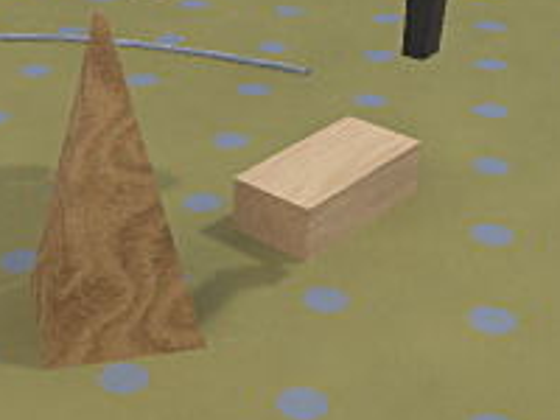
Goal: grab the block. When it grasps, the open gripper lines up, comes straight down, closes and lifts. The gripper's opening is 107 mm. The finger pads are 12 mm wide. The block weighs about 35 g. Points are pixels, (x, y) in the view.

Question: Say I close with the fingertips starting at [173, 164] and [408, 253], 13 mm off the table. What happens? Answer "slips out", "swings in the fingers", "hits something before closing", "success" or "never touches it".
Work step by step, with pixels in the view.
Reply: Way in: clear.
The fingers overlap it by 9 mm from their tips.
Width at the pads: 35 mm
Once gripped, the pads press on it about 5° from head-on.
Weight: about 35 g
Center of mass: [328, 184], 28 mm horizontally from the middle of where it's gripped
The pads can hold that.
Answer: success
